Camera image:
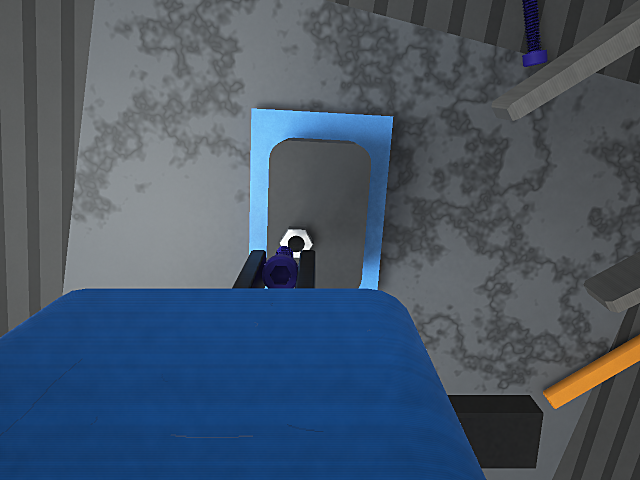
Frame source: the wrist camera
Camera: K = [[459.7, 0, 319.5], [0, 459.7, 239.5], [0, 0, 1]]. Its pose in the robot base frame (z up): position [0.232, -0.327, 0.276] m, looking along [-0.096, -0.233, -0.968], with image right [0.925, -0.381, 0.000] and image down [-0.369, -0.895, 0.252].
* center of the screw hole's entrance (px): (296, 244)
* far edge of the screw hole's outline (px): (294, 252)
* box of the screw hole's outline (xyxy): [287, 235, 304, 252]
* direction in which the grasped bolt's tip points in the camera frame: [-0.05, -0.10, 0.99]
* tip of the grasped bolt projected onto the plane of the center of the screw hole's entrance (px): (288, 241)
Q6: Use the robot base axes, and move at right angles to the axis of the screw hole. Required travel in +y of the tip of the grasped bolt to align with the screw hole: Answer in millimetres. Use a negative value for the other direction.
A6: -2.8
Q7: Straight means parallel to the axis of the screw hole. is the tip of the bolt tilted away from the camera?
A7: yes
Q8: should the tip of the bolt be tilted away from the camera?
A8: no
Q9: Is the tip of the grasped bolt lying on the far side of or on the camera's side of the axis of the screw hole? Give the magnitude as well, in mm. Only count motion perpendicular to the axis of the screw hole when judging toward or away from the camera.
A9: camera's side, 0.5 mm
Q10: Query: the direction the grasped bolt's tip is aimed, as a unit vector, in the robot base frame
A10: [-0.11, -0.12, -0.99]
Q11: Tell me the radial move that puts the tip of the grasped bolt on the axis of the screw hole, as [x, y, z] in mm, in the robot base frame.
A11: [3.1, -2.8, 0.0]
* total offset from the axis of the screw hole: 4.2 mm
